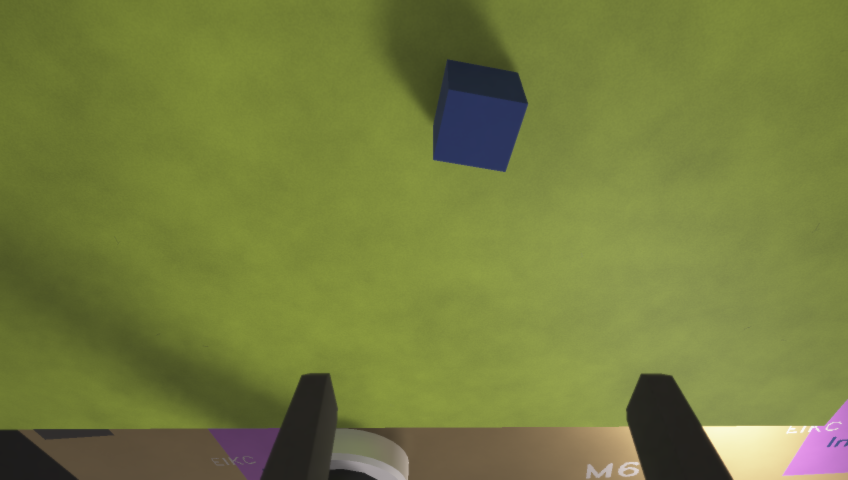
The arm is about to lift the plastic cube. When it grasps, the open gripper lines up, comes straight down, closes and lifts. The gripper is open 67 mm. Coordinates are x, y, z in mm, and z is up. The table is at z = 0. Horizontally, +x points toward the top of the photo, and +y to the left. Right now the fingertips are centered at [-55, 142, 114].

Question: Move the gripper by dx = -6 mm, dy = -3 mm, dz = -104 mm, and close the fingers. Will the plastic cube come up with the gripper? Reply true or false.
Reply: false
